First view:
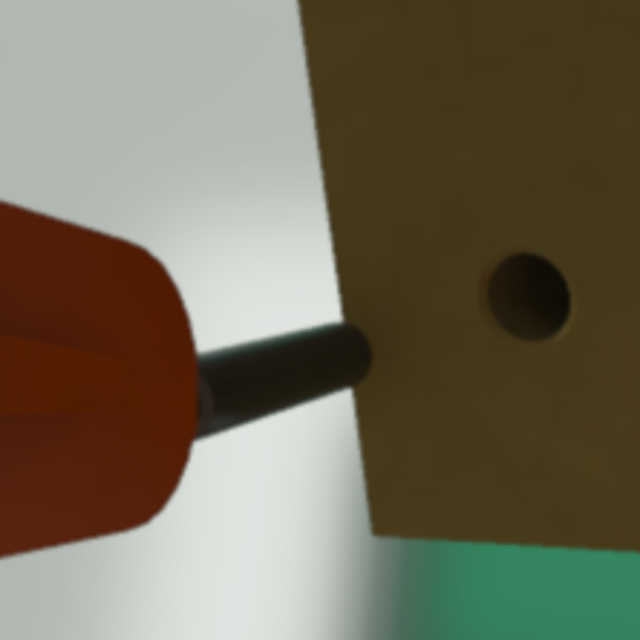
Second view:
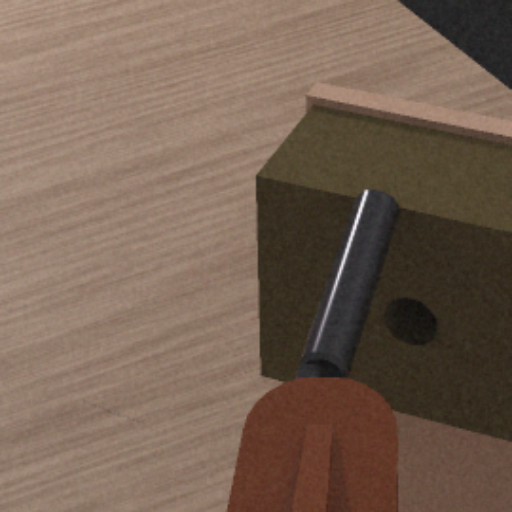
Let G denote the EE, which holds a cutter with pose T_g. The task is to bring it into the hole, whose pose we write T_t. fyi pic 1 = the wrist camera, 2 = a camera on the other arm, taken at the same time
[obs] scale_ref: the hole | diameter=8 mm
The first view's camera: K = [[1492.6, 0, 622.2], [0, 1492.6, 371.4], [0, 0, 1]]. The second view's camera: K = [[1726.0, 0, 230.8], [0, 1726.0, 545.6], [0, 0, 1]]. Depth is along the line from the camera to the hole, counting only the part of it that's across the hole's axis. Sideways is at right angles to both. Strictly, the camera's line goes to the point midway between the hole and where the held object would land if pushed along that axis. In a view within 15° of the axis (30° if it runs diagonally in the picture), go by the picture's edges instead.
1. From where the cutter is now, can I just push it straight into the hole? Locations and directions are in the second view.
Not yet. Swing the cutter's tail end 12 degrees left and 4 degrees to the near side, pivoting on its leading end. Shift the cutter 1.27 cm right and 1.49 cm to the far side. Then push it straight in.
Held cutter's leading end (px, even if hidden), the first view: (341, 355)
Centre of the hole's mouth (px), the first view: (525, 299)
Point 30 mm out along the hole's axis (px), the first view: (351, 400)
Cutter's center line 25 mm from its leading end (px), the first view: (211, 392)
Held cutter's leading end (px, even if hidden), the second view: (377, 205)
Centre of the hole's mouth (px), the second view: (409, 324)
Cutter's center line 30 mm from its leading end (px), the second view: (325, 365)
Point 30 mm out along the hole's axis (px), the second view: (327, 453)
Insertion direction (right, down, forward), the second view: [0.42, -0.64, 0.64]
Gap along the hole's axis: 0.07 cm
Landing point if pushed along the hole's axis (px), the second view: (379, 202)
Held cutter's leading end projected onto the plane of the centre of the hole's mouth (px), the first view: (345, 353)

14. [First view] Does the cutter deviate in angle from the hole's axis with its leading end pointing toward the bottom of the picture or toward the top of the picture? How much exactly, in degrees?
Down, 4 degrees

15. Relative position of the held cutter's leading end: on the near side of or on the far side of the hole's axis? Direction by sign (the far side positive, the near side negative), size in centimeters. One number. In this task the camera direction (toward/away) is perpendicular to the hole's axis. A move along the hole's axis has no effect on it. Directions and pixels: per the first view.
1.92

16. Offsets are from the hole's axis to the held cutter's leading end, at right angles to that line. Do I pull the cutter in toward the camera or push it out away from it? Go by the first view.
Pull it in toward the camera, 19.2 mm.
